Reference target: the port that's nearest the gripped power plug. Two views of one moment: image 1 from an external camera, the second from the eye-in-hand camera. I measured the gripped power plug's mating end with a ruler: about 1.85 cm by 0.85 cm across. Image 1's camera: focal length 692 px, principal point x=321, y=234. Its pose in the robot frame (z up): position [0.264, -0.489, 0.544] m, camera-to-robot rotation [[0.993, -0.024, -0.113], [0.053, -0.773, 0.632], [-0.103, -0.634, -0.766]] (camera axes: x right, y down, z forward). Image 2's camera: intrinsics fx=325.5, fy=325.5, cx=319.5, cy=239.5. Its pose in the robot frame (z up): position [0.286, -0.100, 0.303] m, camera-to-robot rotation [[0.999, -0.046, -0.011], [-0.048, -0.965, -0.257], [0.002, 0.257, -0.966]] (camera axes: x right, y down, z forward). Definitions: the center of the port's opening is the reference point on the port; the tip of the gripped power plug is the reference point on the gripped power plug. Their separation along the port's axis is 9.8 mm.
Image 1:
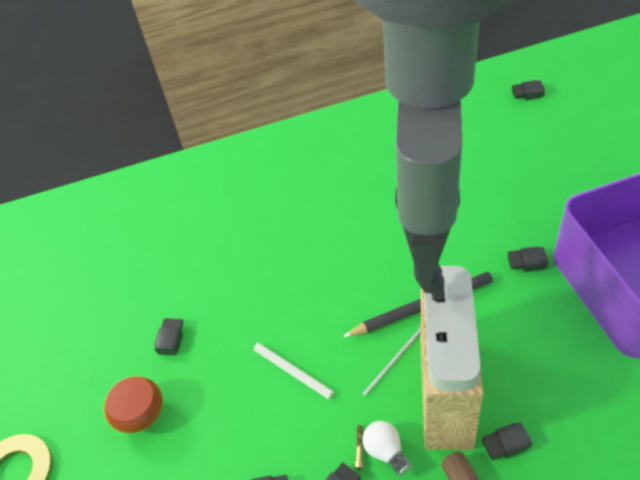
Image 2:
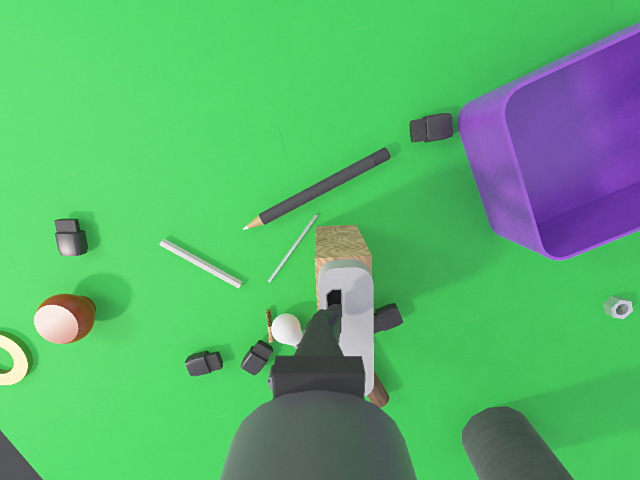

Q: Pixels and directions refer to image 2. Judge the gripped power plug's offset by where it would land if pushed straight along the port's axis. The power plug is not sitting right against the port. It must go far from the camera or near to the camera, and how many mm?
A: Near to the camera, by 4.4 mm.
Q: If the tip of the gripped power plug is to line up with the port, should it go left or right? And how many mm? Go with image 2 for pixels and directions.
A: 0.5 mm right
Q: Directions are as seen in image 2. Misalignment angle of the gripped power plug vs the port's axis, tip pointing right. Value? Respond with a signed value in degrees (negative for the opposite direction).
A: 22
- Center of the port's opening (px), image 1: x=438, y=292
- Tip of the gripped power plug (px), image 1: x=438, y=289
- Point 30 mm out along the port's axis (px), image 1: x=439, y=267
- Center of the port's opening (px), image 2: x=334, y=303
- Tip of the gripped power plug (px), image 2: x=335, y=317
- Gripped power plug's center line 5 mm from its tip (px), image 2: x=332, y=321
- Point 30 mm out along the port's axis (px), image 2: x=336, y=328
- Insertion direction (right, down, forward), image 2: [0.00, -0.26, 0.97]
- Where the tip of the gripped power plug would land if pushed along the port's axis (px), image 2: x=334, y=310
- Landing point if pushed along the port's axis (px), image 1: x=438, y=296
